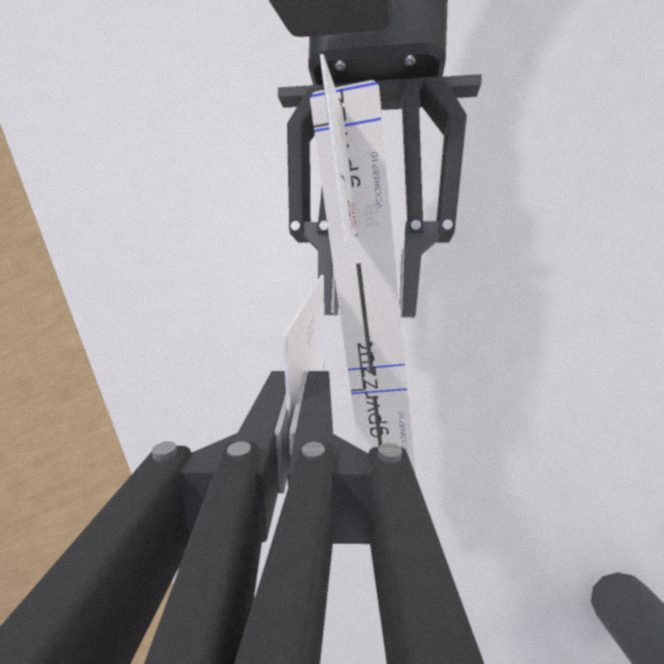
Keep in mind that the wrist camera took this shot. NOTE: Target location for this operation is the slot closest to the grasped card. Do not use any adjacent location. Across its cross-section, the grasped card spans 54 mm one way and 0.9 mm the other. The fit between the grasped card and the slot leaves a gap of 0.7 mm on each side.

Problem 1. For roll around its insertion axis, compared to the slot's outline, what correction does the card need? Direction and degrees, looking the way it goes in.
Counterclockwise 8°
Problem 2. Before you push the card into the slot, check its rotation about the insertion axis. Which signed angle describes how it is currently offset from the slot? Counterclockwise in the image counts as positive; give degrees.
-8°
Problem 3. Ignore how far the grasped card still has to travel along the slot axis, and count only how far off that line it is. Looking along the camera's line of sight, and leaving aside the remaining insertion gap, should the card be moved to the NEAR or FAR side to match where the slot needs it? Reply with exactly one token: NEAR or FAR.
NEAR
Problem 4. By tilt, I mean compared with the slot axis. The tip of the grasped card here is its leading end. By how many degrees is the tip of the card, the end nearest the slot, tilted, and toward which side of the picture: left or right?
2° to the left
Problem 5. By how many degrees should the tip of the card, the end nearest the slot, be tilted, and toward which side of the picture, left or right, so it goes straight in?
2° to the right
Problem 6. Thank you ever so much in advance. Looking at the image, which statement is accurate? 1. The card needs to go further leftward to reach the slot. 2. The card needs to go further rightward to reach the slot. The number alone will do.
2
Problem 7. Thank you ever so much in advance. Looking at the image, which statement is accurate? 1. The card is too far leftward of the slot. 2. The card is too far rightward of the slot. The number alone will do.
1
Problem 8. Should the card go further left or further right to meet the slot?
right
